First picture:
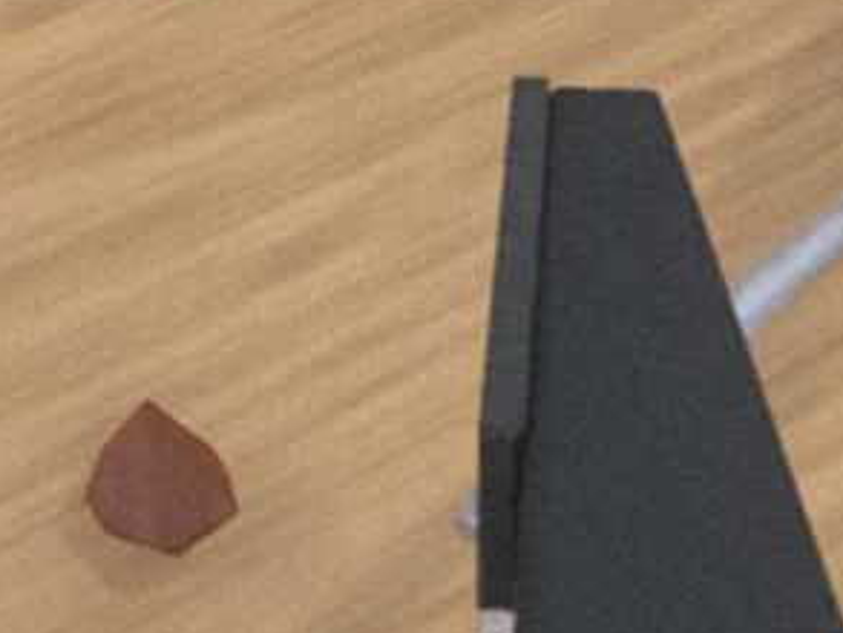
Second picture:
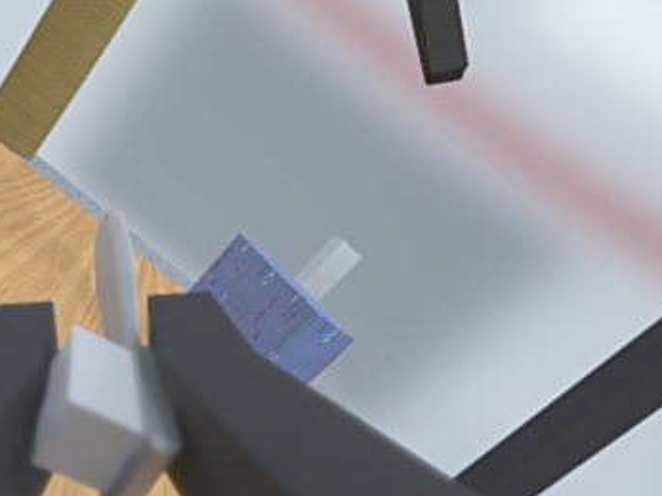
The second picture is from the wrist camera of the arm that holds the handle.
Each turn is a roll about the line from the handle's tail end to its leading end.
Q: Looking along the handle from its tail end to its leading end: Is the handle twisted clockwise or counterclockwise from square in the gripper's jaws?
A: clockwise
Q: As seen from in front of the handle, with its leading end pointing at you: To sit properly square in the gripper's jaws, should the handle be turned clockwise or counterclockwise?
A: clockwise
